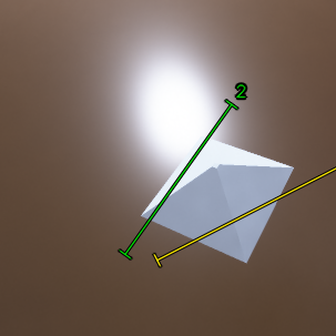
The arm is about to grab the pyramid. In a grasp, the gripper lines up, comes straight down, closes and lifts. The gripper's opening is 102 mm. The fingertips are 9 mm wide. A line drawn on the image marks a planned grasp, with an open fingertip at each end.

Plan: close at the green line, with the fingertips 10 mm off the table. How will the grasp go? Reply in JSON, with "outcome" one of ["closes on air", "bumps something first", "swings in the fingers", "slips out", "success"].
{"outcome": "slips out"}
